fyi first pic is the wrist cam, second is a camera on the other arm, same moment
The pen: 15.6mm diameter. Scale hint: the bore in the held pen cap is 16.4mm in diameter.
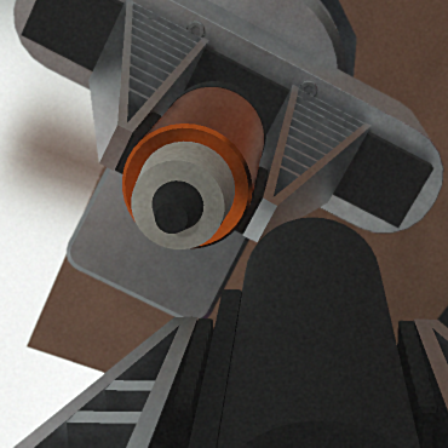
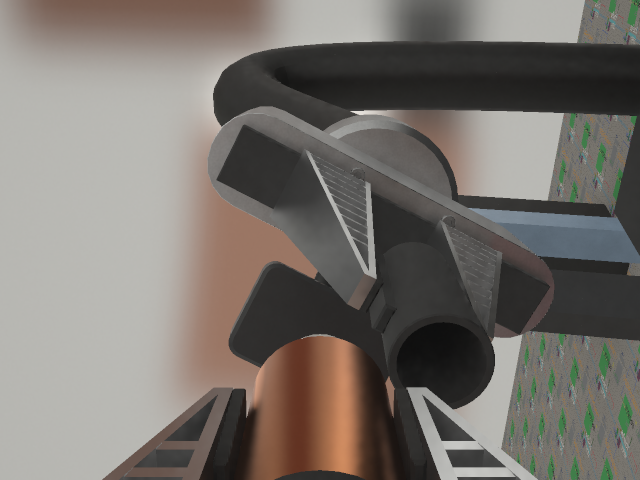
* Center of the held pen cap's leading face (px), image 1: [312, 280]
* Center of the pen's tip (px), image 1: [171, 218]
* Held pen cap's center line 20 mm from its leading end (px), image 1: [314, 351]
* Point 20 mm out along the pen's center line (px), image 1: [143, 273]
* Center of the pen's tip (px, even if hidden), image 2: [319, 358]
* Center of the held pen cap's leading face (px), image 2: [441, 364]
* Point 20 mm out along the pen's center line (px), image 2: [319, 318]
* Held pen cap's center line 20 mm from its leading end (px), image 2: [426, 321]
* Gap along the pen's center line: 0.9 mm
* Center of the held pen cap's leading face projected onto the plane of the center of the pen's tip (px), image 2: [442, 366]
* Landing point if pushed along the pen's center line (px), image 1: [312, 277]
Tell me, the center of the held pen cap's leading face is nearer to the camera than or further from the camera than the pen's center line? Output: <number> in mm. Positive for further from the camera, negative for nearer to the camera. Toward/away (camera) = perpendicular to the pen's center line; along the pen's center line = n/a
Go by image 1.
4.3
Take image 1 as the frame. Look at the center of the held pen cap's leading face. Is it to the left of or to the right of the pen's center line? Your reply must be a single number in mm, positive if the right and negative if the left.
21.7
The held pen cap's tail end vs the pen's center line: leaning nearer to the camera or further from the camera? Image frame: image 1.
Further
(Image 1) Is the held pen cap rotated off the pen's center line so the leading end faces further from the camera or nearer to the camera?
Nearer
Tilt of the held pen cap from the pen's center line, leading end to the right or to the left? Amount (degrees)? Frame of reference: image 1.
Left, 0.8 deg
